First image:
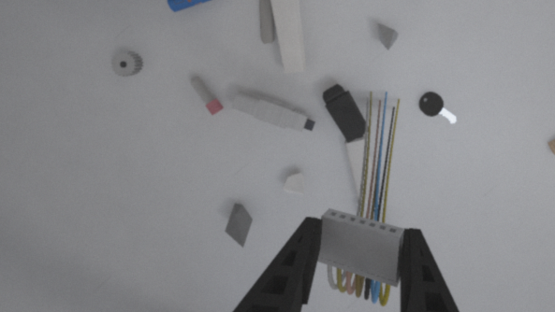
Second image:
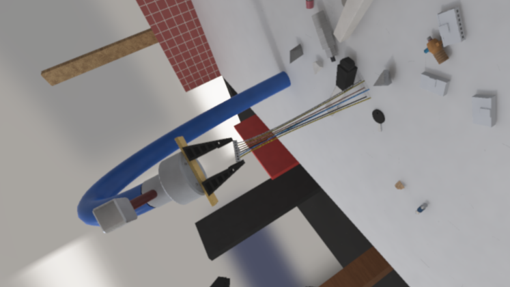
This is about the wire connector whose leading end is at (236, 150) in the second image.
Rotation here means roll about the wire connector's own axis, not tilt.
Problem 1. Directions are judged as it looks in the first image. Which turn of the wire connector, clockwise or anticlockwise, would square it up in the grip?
anticlockwise
